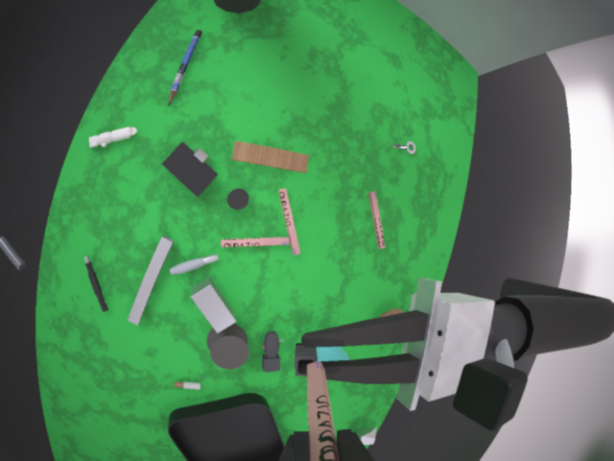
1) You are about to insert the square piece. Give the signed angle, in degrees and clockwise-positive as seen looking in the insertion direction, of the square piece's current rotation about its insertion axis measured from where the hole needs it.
-20°
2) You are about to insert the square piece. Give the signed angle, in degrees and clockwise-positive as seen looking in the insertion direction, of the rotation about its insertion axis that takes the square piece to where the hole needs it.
+20°
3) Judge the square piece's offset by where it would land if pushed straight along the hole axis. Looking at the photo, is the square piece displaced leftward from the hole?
No
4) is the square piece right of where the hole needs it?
yes
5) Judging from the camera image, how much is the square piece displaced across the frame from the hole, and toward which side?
5.8 mm toward the right
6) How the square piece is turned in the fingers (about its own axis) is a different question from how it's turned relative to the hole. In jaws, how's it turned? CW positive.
-20°
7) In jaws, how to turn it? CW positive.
+20°
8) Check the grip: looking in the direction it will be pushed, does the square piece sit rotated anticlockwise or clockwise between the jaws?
It sits rotated anticlockwise between the jaws.
